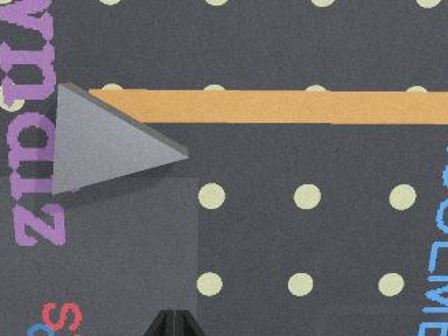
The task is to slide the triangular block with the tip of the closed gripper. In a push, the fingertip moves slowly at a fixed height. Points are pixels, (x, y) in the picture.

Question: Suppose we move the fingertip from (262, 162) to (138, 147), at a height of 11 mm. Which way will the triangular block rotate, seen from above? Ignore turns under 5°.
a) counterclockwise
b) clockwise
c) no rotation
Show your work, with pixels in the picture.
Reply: In the picture, it goes mostly left.
The center of mass is at (104, 142).
The push's line passes through the center of mass.
Pushing left, through the center of mass, slides it with almost no turn.
Answer: c
